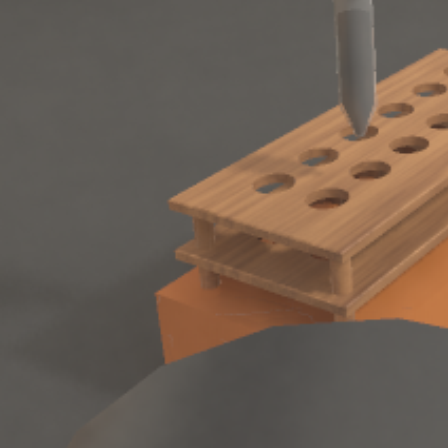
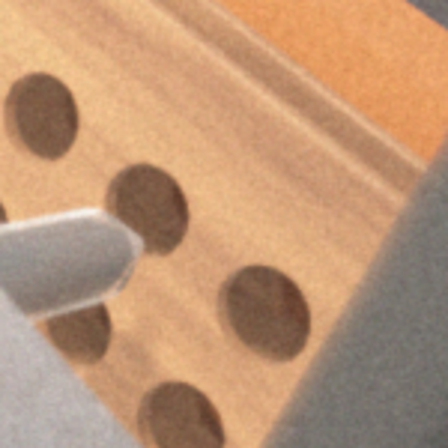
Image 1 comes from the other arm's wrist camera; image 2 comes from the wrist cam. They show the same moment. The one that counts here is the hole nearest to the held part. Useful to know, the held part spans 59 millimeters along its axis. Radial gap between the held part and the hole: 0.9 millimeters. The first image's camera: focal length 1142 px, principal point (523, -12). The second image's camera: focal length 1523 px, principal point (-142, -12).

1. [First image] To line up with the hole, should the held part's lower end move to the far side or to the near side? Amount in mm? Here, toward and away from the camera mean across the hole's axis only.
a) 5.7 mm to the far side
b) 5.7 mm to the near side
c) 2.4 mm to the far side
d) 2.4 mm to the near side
a
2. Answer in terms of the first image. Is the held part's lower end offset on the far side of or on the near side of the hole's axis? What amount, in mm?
near side, 5.7 mm
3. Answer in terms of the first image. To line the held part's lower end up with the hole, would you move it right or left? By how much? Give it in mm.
right, 2.0 mm
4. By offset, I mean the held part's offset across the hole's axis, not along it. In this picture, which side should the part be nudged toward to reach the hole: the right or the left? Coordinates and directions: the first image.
It should be nudged toward the right.
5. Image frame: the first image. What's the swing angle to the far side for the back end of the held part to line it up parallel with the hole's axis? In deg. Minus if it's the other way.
+0.5
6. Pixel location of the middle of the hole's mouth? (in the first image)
(370, 170)
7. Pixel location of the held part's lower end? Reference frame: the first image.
(360, 135)
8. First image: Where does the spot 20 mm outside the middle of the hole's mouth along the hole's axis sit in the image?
(365, 100)
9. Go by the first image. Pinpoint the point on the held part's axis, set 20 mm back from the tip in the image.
(356, 62)
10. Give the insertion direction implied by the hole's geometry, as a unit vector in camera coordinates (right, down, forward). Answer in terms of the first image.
[0.03, 0.95, 0.30]
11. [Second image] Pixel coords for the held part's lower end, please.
(134, 245)
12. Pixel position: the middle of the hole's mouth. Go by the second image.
(145, 211)
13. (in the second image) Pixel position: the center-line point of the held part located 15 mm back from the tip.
(59, 263)
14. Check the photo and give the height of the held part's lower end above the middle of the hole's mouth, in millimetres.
12.9 mm
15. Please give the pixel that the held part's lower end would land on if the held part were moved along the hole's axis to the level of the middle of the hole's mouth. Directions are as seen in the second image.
(191, 229)
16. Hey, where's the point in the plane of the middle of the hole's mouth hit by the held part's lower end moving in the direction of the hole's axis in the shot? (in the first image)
(363, 180)
